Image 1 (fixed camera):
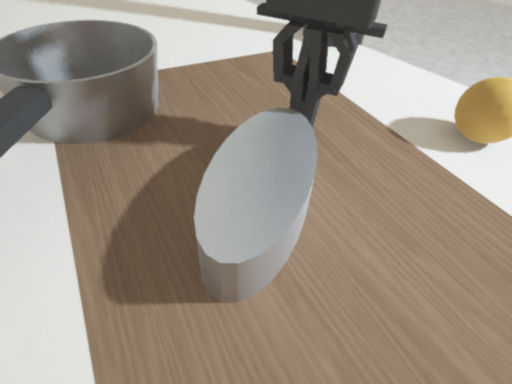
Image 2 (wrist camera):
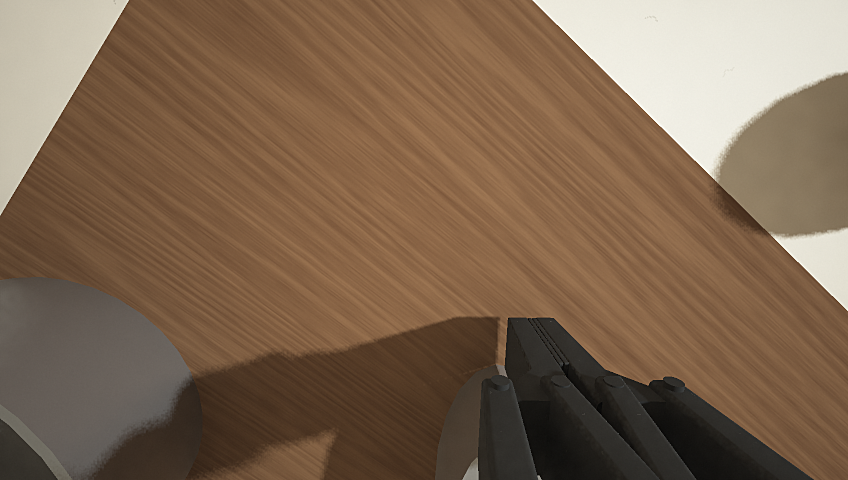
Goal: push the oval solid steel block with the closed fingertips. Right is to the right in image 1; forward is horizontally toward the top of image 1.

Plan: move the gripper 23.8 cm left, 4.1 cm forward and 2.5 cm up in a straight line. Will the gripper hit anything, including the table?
Yes
